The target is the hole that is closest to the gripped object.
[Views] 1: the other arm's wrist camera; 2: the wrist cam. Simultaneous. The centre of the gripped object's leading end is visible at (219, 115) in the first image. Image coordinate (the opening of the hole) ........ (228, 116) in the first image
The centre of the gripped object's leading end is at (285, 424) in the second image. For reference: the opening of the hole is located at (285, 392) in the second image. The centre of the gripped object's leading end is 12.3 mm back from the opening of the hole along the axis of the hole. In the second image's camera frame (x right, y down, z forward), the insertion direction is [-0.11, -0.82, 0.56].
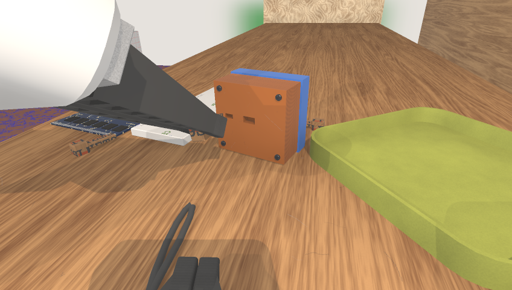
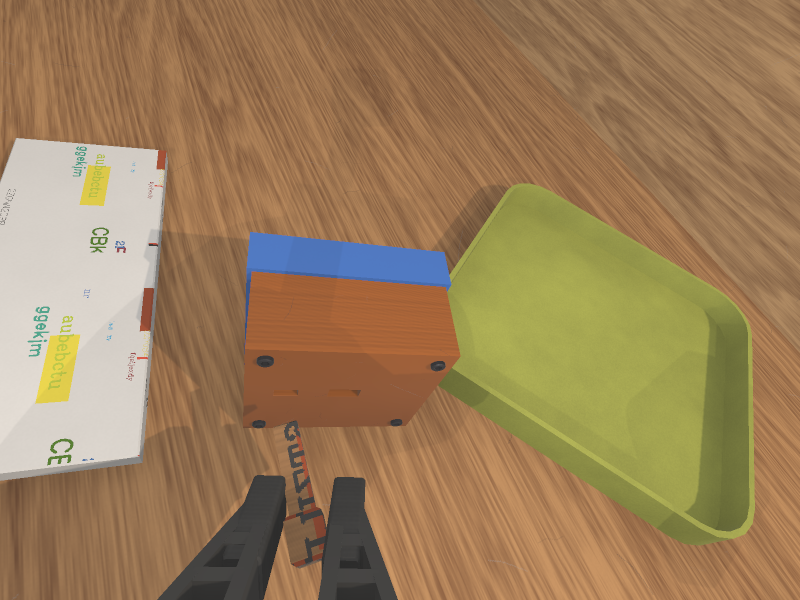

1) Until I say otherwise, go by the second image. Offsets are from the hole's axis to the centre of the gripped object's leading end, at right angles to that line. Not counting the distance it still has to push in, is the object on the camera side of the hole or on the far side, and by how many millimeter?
On the camera side, 4.5 mm.
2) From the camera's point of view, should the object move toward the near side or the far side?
Toward the far side.
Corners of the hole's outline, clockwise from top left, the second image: (274, 390), (298, 390), (297, 395), (273, 395)
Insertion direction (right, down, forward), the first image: [0.50, -0.40, 0.77]
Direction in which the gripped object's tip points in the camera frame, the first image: [0.30, -0.43, 0.85]
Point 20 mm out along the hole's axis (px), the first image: (213, 124)
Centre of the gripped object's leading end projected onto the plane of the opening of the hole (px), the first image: (228, 110)
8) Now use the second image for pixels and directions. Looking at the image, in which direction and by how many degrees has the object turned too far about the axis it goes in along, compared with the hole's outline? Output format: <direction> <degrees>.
counterclockwise 12.5
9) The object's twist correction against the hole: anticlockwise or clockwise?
The twist correction is clockwise.
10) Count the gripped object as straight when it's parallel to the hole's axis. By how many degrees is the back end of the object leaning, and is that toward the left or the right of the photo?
12.2°, toward the right.
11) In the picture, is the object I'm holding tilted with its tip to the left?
Yes
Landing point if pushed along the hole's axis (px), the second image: (286, 386)
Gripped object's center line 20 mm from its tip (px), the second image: (299, 493)
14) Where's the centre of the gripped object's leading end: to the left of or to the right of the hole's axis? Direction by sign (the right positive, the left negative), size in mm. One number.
0.2
